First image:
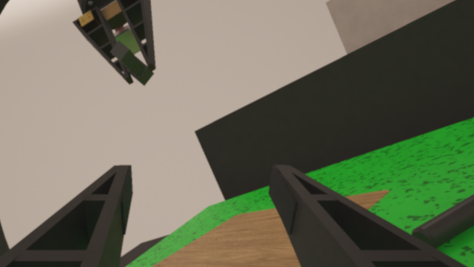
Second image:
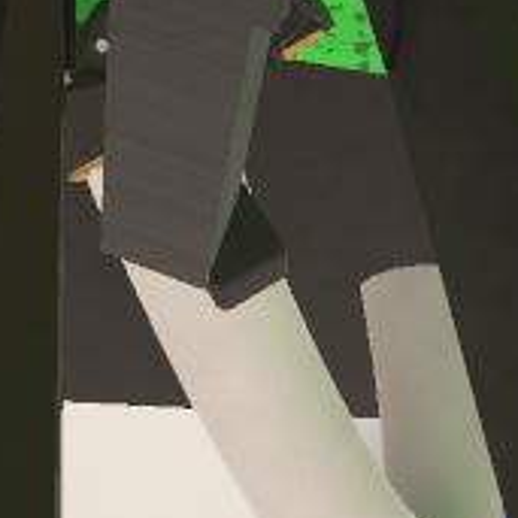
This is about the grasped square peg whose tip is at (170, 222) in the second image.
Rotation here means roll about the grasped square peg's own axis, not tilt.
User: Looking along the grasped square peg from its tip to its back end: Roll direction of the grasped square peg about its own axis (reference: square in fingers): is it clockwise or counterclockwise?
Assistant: Counterclockwise

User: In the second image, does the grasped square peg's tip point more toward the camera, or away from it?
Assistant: Away

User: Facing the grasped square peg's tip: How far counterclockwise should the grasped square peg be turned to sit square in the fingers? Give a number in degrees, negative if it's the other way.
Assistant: -21.8

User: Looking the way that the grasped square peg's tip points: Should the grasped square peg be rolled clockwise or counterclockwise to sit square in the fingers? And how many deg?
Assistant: 21.8 deg counterclockwise

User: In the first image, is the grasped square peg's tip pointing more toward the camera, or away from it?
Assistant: Toward

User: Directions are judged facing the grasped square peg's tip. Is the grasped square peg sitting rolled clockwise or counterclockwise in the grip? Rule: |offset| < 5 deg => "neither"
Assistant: Counterclockwise
